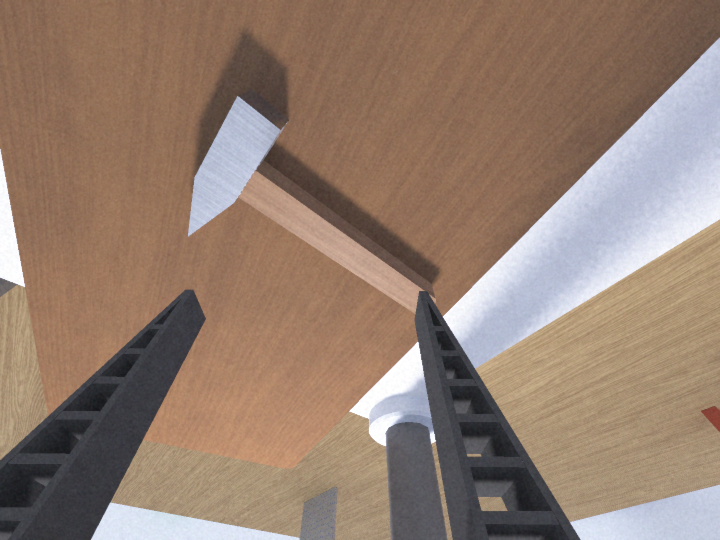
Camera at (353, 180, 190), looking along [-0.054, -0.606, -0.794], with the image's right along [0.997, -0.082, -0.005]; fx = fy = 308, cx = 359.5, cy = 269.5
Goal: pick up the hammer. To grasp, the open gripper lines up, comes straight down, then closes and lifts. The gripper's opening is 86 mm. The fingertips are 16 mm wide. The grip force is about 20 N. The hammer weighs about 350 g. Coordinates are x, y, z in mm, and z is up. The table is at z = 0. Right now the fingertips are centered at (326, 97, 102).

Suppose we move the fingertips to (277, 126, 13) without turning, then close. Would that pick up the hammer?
Yes
